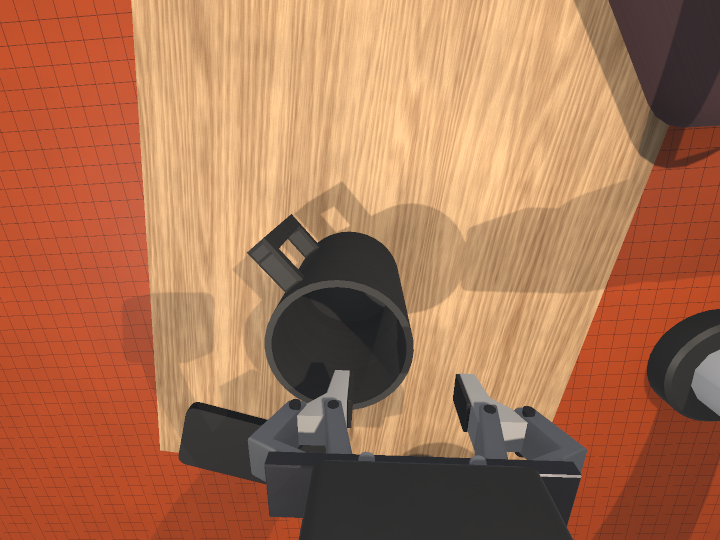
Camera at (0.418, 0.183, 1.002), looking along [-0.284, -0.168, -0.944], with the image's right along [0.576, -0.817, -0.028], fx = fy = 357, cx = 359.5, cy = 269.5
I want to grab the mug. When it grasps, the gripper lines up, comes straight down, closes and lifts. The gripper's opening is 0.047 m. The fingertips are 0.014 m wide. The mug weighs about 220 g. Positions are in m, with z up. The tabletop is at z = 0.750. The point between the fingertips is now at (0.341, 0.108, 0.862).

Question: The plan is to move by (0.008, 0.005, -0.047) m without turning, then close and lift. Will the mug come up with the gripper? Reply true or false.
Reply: true

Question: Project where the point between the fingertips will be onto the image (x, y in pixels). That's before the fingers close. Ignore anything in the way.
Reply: (398, 320)

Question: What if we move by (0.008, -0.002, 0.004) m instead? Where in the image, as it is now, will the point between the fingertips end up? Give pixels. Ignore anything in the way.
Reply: (418, 381)

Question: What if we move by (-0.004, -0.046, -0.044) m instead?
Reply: (453, 380)

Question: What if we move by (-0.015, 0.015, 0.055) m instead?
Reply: (353, 500)
